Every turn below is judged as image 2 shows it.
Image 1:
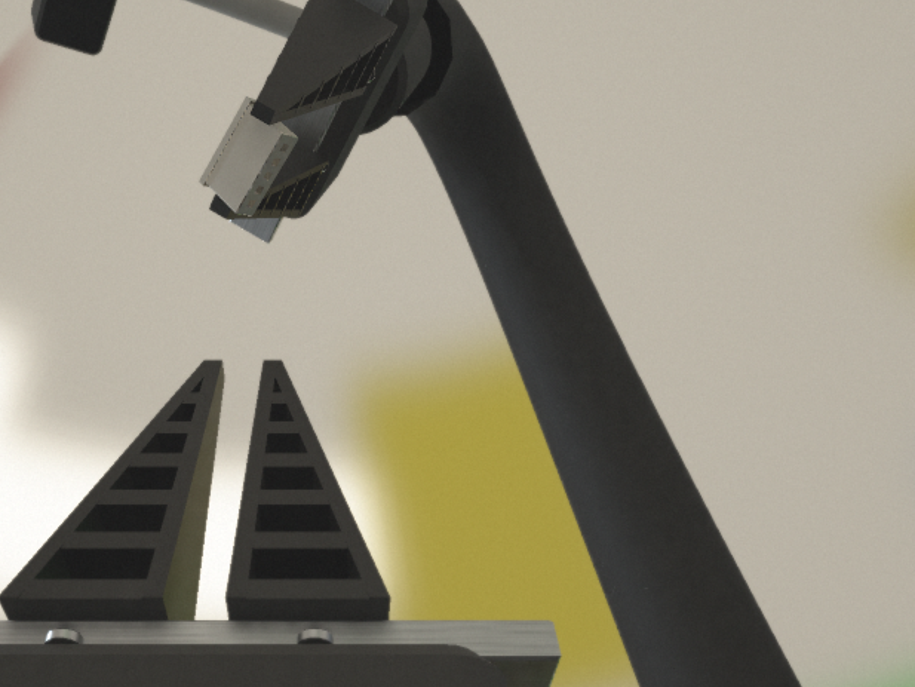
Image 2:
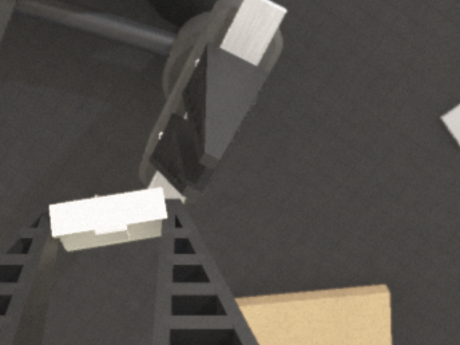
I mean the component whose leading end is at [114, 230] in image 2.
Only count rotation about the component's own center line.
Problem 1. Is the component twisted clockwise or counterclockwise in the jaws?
Counterclockwise
